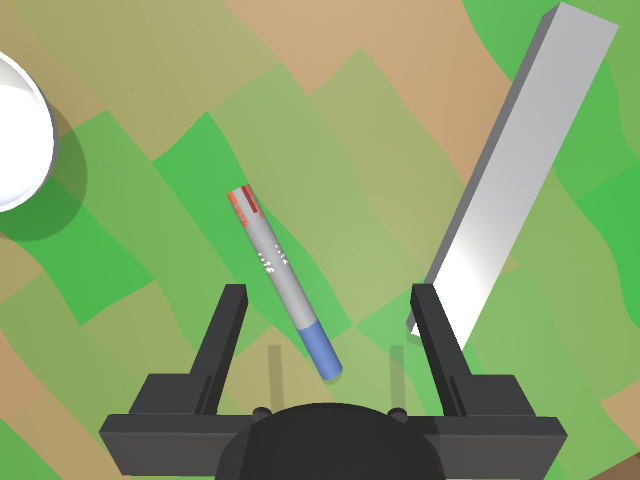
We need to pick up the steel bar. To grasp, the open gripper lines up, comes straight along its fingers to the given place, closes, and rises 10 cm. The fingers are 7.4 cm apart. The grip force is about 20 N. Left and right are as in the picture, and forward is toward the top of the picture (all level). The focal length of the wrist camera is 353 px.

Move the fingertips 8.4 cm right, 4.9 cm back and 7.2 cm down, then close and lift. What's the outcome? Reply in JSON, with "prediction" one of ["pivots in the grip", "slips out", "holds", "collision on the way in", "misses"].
{"prediction": "pivots in the grip"}

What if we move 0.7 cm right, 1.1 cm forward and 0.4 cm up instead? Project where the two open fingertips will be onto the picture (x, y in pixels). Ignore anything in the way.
(260, 271) and (430, 270)

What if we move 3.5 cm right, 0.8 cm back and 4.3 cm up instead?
(322, 358) and (545, 358)

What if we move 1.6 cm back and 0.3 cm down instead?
(250, 323) and (407, 323)
